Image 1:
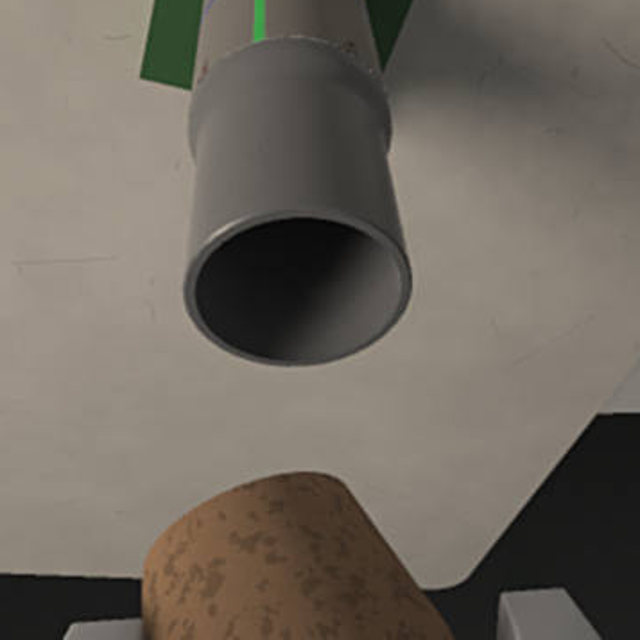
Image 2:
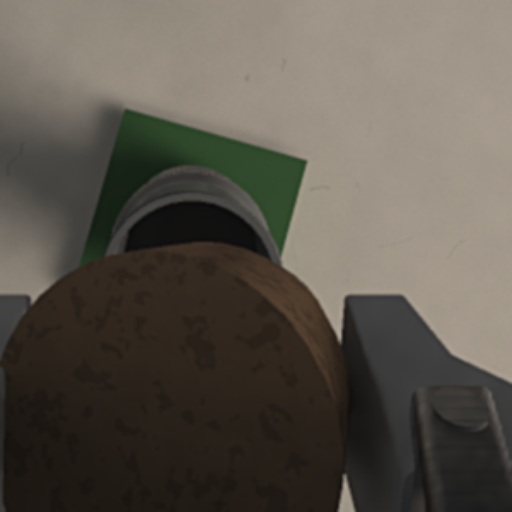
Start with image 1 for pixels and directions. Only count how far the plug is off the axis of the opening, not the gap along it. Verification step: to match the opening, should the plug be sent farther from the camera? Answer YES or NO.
YES
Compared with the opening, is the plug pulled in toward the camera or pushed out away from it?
Pulled in
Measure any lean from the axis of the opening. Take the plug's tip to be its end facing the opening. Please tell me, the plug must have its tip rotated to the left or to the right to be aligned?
To the right.
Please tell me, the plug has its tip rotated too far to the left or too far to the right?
Too far to the left.
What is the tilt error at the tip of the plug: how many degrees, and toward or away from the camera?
2° toward the camera
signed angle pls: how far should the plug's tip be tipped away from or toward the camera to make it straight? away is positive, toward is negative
+2°
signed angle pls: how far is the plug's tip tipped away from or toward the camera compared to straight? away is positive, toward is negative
-2°
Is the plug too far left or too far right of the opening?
left
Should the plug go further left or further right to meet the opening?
right
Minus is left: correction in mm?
7 mm
